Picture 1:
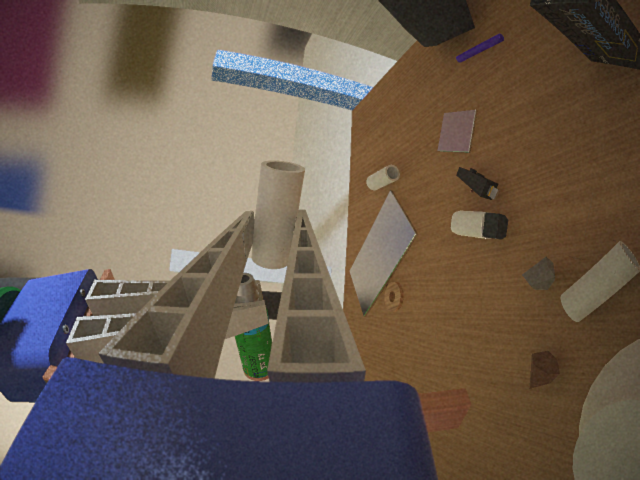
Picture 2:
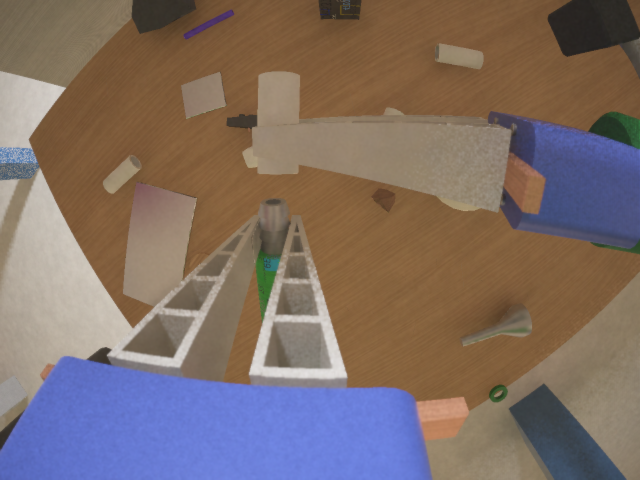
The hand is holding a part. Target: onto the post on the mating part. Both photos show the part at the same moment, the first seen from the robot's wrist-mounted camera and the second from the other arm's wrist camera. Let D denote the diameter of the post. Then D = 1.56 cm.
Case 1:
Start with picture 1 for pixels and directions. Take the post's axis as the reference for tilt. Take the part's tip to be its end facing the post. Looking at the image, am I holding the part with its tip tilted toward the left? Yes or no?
Yes
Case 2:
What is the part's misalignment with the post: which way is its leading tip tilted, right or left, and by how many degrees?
Left, 11 degrees
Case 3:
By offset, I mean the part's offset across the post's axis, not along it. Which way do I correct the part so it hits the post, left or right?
left
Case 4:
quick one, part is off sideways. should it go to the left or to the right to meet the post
to the left
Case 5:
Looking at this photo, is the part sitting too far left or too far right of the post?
It's sitting too far right.
